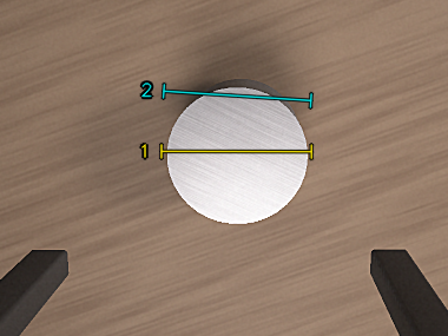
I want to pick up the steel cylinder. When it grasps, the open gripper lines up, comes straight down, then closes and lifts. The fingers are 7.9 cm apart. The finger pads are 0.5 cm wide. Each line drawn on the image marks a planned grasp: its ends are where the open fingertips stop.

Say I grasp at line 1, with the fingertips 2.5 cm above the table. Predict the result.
It's held firmly, and lifts cleanly.
